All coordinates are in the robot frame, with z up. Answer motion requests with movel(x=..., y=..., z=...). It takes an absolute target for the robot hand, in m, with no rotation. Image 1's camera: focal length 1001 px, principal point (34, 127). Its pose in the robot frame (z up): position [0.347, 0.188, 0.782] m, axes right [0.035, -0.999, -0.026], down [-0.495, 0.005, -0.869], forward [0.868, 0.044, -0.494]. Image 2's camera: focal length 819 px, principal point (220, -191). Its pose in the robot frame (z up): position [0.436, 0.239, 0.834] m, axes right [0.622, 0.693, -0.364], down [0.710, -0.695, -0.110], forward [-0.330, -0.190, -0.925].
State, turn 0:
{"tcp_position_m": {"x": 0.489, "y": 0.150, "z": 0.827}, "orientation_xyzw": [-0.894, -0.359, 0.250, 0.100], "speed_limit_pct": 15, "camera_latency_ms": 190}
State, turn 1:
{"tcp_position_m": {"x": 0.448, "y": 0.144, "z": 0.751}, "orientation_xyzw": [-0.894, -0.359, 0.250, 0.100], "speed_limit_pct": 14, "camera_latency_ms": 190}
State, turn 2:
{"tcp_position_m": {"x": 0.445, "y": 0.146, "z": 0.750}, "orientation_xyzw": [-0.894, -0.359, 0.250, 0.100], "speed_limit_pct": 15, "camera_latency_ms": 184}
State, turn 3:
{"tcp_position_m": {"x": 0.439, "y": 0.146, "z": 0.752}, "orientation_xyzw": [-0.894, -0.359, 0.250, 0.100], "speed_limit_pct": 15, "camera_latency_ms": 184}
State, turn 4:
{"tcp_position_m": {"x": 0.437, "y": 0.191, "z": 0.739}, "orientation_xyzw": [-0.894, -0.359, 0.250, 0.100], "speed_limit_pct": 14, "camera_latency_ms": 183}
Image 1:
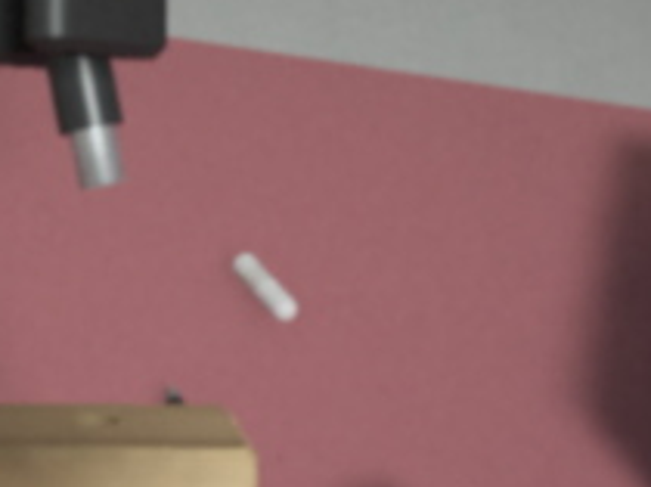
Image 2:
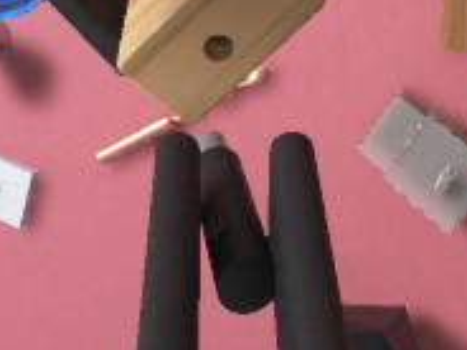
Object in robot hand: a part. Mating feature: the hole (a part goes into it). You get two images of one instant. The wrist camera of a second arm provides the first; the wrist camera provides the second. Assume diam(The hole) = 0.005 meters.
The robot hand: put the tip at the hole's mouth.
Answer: movel(x=0.426, y=0.192, z=0.718)
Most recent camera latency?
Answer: 183 ms
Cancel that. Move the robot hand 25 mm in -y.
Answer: movel(x=0.437, y=0.166, z=0.739)
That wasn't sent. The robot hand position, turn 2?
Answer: {"x": 0.445, "y": 0.146, "z": 0.750}
